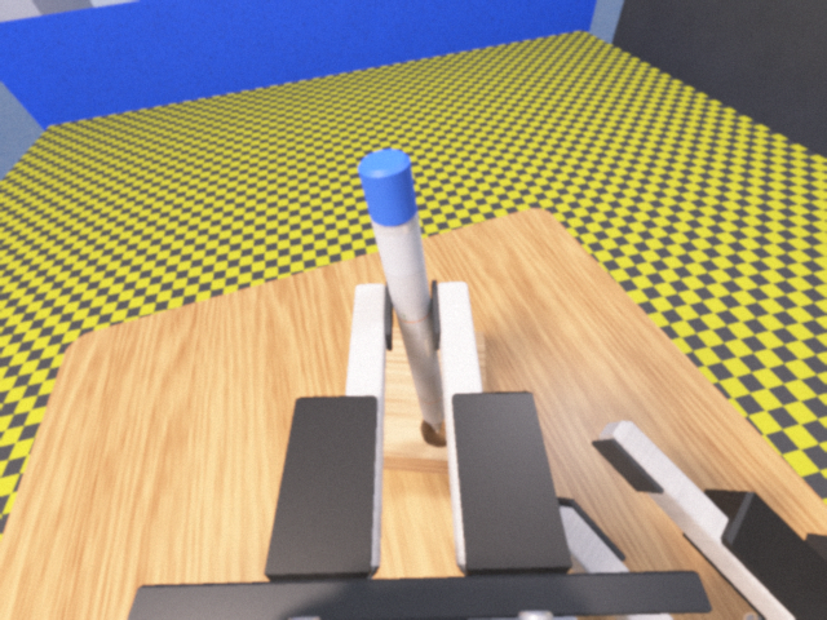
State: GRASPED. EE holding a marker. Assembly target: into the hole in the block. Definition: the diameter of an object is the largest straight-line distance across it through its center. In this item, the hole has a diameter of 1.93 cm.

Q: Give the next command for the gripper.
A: Swing the marker's back end 3.1° right and 4.3° to the near side, pivoting on its lower end. Move the marker 3.8 mm to the far side. Then slide it straight in.

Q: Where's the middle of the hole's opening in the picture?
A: [439, 428]

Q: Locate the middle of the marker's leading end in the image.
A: [438, 432]

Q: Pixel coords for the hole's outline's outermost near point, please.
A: [440, 447]

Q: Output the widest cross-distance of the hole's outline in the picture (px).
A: 37 px

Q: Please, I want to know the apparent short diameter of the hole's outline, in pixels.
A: 36 px

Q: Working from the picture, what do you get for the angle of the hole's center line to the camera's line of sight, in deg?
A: 19.9°

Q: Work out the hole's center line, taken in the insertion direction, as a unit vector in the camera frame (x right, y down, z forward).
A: [0.08, 0.61, 0.78]

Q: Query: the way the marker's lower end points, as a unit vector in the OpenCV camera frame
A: [0.14, 0.67, 0.73]

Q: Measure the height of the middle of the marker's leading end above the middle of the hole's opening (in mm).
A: 5.0 mm

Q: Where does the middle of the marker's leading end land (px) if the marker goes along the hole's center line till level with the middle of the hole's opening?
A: [438, 435]

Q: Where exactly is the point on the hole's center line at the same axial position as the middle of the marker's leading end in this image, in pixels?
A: [438, 424]
